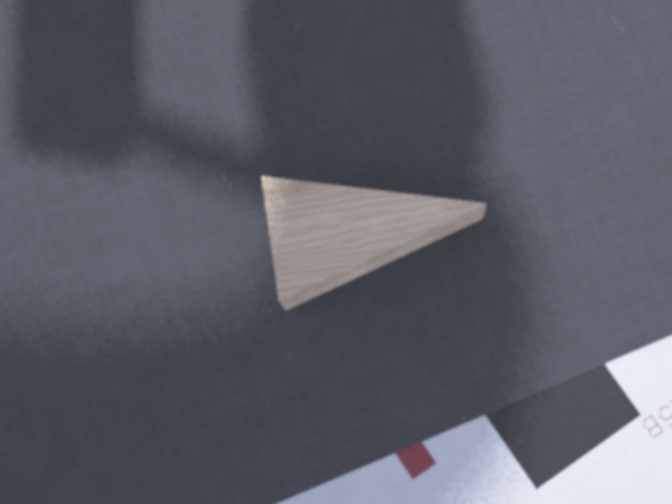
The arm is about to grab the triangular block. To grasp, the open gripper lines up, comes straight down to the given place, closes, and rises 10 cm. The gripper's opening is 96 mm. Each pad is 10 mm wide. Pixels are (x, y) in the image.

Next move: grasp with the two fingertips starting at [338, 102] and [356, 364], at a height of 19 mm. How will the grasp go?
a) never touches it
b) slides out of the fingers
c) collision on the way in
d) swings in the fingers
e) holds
e
